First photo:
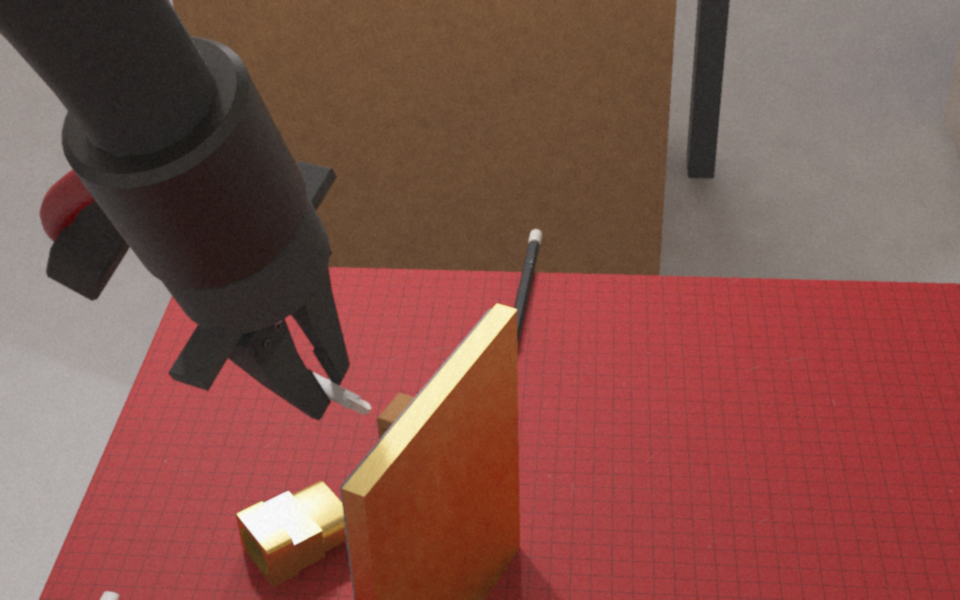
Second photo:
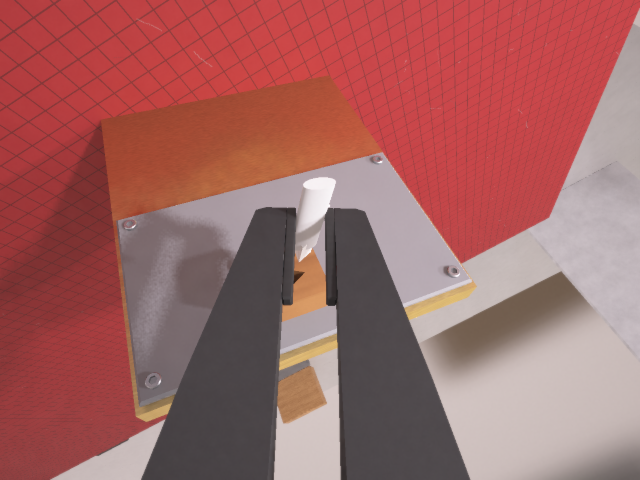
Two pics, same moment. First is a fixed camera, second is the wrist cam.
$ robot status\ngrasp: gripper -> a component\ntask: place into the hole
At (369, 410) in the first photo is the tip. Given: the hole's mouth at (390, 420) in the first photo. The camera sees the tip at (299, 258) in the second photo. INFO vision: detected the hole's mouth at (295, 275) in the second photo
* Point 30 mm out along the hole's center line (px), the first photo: (328, 399)
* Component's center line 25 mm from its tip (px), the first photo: (322, 386)
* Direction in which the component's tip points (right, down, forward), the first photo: [0.82, 0.37, -0.44]
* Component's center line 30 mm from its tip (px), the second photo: (316, 195)
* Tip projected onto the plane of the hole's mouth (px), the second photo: (299, 275)
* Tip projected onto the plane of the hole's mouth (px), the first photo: (391, 417)
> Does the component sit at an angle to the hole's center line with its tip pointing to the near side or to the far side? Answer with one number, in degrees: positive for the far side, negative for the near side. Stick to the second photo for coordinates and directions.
0.7
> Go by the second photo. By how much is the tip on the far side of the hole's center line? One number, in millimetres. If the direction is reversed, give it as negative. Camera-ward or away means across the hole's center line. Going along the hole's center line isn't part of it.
-0.1
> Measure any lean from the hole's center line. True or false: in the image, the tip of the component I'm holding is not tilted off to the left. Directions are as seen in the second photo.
False
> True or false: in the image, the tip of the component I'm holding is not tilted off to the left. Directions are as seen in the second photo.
False
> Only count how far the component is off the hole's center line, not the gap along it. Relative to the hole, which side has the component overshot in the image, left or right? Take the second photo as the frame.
Right
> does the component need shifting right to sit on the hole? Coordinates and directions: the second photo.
no
